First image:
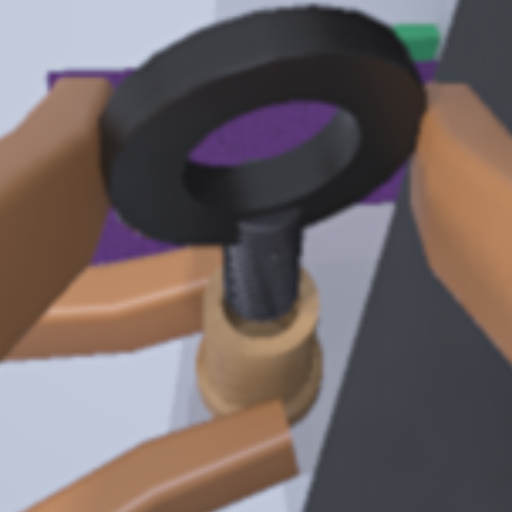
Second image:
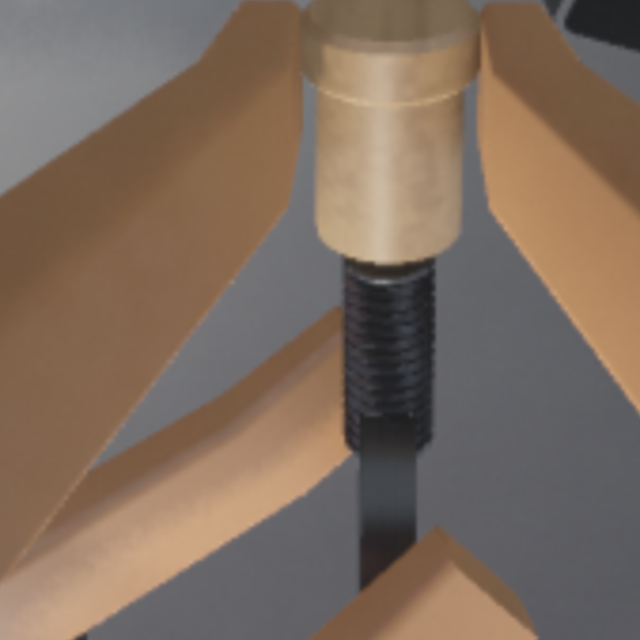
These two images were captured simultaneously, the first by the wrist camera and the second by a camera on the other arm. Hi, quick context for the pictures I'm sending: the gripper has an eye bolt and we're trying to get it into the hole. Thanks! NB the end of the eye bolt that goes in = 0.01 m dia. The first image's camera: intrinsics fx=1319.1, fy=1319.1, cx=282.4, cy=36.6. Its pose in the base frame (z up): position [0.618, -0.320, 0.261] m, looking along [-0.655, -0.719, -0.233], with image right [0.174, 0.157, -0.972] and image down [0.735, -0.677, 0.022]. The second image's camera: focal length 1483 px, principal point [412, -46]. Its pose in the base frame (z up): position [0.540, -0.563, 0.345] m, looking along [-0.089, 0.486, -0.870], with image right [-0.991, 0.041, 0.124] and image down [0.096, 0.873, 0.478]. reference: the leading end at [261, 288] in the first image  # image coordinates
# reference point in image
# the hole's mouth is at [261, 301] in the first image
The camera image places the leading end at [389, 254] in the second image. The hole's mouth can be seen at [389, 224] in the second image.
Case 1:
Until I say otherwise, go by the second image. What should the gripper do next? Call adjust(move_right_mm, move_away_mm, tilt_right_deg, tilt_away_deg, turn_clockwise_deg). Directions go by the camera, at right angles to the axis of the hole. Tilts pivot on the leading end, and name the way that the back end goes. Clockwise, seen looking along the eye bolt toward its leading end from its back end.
adjust(0.0, 0.0, 0, 0, 0)
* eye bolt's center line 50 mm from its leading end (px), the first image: [266, 47]
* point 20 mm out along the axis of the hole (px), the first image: [263, 223]
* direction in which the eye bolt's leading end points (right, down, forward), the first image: [-0.02, 0.61, 0.79]
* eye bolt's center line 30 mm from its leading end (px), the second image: [387, 489]
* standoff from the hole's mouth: 0.0036 m
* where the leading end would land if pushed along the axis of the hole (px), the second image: [389, 224]
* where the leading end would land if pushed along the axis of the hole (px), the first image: [261, 301]
